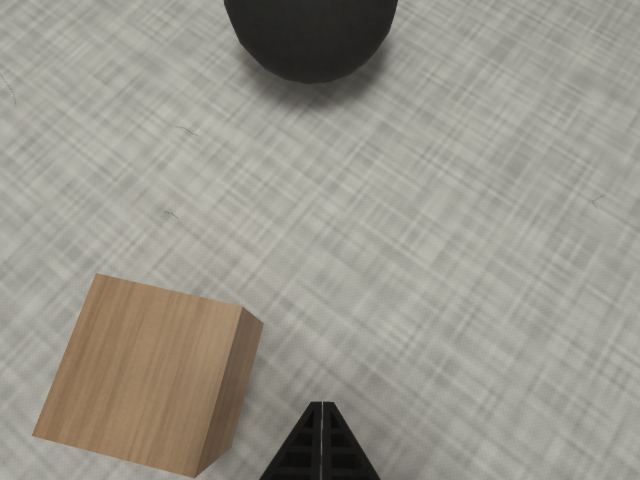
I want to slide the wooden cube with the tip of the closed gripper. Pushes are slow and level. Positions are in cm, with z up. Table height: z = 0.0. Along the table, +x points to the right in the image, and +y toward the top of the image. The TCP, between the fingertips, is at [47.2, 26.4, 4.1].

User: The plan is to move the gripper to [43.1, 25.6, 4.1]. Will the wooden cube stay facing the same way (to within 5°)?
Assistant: No.
